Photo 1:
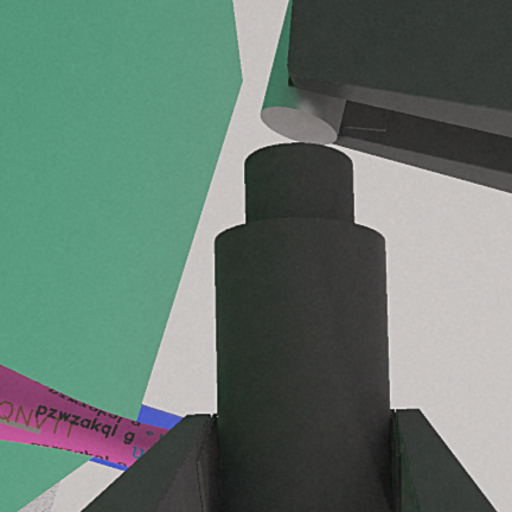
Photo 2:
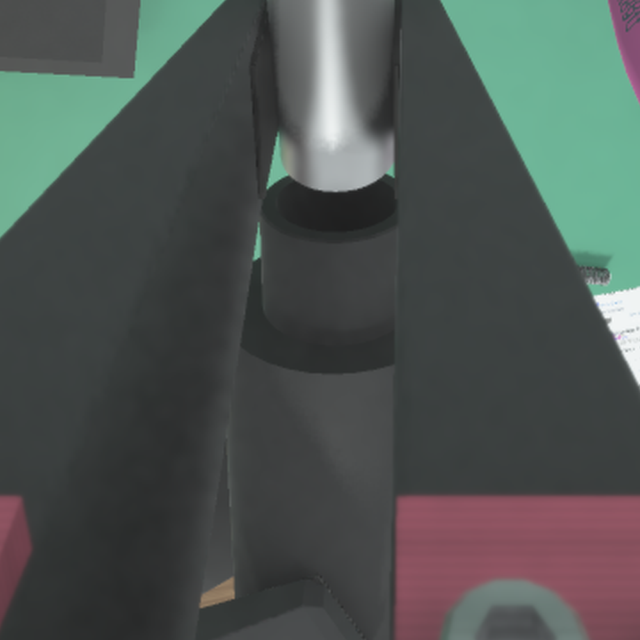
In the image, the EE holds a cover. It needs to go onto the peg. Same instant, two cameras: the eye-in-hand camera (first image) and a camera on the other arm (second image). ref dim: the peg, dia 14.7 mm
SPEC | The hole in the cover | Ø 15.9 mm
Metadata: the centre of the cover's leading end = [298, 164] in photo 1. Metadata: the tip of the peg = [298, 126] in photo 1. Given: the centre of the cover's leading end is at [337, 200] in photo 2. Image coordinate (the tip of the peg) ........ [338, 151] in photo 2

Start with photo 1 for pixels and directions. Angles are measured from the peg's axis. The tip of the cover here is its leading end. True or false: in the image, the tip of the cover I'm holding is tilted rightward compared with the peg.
False

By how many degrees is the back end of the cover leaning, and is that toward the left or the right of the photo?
15°, toward the right.

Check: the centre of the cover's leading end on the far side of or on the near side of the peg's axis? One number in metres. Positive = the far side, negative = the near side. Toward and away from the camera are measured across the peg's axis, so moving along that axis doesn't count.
-0.0006

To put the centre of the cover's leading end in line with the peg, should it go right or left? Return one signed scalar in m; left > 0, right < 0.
+0.0017

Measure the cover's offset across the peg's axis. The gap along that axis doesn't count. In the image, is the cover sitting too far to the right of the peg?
Yes

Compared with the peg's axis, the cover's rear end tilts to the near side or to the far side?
near side

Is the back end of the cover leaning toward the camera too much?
Yes
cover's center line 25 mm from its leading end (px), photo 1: [302, 297]
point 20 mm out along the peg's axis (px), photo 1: [272, 230]
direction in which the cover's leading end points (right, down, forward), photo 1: [-0.03, -1.00, 0.04]
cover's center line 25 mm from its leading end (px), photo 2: [338, 361]
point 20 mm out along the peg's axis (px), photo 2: [343, 260]
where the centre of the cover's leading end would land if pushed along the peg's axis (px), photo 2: [335, 160]
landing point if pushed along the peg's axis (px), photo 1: [307, 128]

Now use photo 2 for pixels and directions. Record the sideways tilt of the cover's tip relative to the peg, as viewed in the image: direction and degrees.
Right, 2°

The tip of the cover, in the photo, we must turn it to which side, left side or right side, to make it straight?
left
